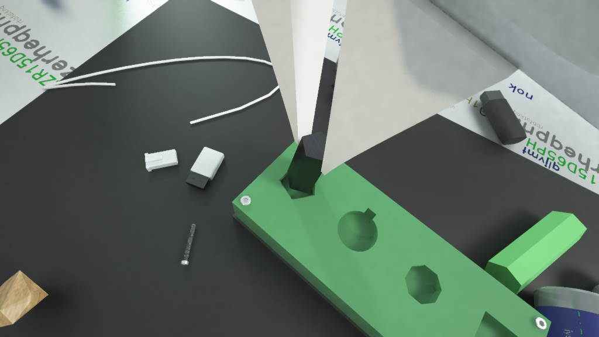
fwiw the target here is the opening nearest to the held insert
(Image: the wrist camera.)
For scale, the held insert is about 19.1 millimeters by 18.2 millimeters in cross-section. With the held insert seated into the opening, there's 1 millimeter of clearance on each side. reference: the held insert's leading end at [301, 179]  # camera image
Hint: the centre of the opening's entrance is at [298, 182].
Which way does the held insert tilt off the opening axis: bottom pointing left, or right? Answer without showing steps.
Left
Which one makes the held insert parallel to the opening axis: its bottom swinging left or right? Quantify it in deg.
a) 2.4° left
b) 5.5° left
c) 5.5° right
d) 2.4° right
c
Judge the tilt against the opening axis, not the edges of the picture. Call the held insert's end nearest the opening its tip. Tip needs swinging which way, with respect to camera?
Away from the camera.
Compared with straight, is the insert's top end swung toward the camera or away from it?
The top end is swung away from the camera.
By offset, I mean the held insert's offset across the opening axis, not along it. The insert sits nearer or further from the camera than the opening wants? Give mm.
Further, 2 mm.
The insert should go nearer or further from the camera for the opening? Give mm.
Nearer, 2 mm.
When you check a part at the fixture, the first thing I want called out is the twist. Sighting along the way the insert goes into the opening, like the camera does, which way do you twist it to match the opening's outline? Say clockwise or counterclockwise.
counterclockwise
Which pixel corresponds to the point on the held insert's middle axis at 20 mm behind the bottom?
[310, 162]
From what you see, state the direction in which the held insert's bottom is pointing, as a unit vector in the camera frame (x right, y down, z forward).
[-0.24, 0.51, 0.82]
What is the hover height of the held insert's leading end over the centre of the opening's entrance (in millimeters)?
2
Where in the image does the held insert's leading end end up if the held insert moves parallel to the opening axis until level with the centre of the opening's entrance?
[301, 180]
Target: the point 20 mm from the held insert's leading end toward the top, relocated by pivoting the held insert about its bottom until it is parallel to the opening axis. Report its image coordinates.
[306, 164]
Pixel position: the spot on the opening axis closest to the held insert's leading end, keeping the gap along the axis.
[299, 181]
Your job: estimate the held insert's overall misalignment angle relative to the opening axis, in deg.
9.4
